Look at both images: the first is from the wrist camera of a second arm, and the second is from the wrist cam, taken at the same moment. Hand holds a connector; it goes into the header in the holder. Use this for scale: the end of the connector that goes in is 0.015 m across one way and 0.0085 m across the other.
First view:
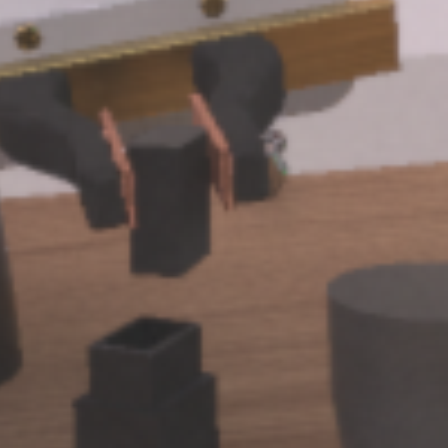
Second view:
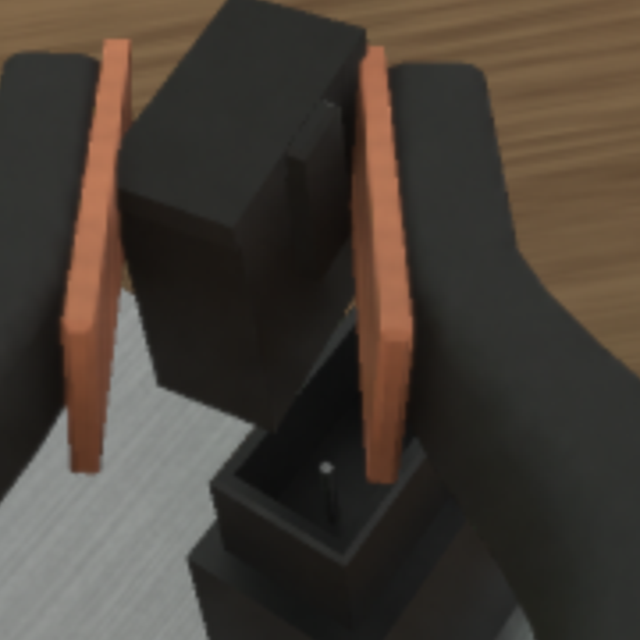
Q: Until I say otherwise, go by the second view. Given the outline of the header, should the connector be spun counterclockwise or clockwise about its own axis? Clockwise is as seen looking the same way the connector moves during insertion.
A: clockwise
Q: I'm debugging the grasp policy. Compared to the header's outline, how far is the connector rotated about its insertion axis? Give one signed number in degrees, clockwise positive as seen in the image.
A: -8.3°
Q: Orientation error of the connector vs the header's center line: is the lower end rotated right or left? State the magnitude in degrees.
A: 0.0 degrees
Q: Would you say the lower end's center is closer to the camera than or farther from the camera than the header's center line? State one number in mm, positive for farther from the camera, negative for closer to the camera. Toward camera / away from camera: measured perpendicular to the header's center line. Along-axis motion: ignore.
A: 1.0
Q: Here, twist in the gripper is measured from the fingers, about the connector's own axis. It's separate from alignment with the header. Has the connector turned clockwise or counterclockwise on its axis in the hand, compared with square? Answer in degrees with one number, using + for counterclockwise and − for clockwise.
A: -27.3
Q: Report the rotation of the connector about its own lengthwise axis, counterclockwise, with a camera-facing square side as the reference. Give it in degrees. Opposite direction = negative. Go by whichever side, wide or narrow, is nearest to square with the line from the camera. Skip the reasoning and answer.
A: -35.4
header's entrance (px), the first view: [145, 332]
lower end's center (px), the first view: [171, 264]
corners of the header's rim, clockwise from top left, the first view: [98, 342], [143, 316], [191, 323], [147, 349]
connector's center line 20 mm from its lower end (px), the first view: [169, 142]
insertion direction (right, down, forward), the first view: [0.04, 0.96, 0.29]
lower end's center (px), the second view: [270, 323]
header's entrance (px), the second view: [348, 424]
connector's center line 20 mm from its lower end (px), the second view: [235, 114]
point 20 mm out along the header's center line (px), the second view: [326, 242]
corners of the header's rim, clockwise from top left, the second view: [357, 321], [461, 375], [339, 539], [232, 475]
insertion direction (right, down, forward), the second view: [0.12, 0.72, 0.68]
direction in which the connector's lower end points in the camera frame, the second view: [0.12, 0.72, 0.68]
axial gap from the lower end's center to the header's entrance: 11.4 mm
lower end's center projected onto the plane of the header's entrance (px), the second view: [286, 421]
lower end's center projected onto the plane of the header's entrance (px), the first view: [172, 332]
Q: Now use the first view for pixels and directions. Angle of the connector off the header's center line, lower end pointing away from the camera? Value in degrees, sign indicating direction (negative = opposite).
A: 0.0
